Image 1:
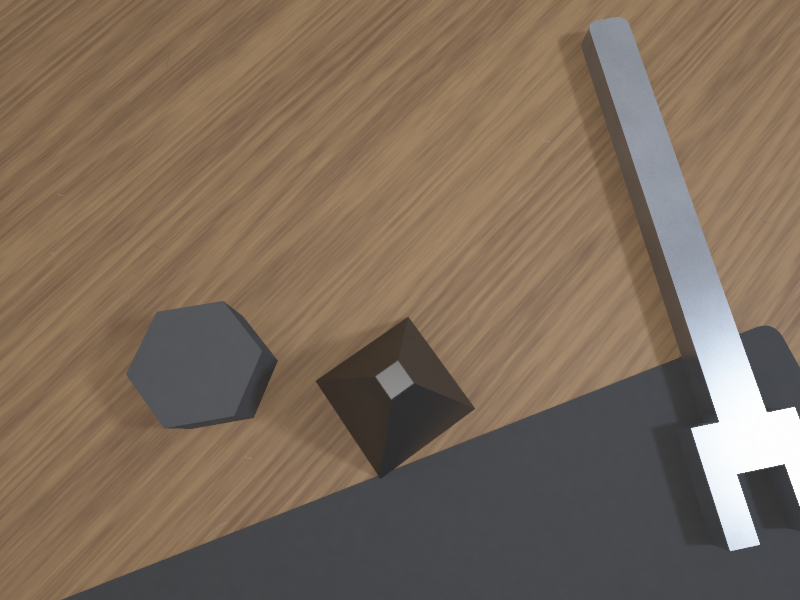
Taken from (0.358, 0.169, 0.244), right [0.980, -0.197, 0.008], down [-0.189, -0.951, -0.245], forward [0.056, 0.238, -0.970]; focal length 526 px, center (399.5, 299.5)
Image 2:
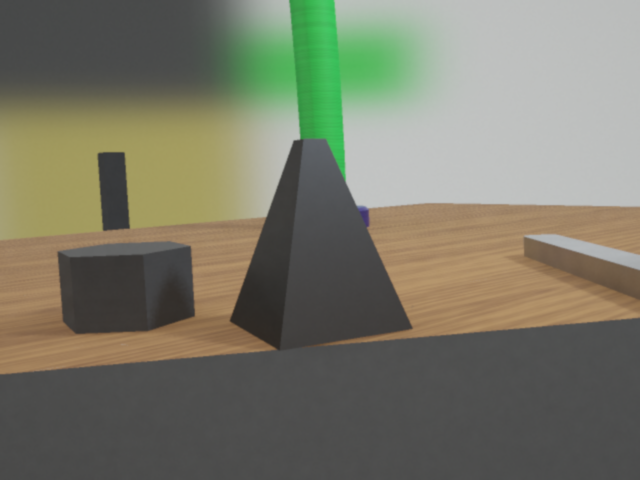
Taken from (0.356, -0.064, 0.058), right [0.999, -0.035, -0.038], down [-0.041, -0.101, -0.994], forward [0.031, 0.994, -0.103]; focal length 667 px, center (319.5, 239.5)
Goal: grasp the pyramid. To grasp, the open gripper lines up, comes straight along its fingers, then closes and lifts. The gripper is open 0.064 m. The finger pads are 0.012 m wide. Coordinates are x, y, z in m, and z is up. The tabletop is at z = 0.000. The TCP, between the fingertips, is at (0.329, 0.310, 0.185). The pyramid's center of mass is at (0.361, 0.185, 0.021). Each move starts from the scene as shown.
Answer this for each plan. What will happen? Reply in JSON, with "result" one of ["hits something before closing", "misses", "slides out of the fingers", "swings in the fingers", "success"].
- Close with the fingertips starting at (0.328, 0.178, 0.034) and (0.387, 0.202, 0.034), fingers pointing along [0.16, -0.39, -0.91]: {"result": "success"}
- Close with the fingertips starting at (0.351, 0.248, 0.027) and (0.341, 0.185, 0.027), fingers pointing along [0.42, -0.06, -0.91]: {"result": "hits something before closing"}
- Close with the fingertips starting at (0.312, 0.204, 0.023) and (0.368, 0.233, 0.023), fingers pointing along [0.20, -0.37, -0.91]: {"result": "hits something before closing"}
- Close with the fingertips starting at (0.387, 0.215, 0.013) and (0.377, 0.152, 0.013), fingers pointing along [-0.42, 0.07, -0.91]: {"result": "slides out of the fingers"}
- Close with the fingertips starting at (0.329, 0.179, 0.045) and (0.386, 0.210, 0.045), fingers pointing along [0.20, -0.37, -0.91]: {"result": "success"}
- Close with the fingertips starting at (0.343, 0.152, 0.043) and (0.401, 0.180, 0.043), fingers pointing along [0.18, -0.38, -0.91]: {"result": "slides out of the fingers"}
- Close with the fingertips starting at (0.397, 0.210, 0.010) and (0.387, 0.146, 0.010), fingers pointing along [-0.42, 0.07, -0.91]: {"result": "slides out of the fingers"}
